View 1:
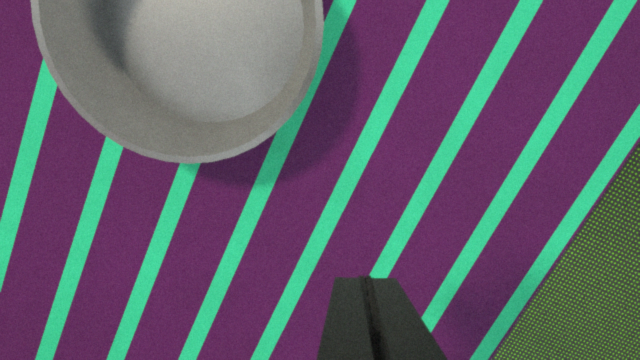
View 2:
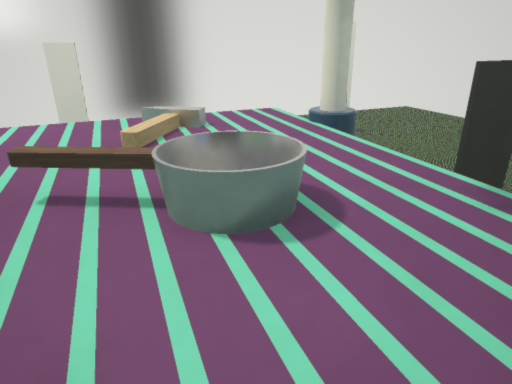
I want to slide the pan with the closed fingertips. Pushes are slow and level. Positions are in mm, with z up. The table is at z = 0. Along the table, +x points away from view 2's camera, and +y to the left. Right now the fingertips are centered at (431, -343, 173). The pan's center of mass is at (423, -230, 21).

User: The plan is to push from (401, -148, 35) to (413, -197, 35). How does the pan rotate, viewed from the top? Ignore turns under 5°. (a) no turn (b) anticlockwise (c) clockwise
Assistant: a
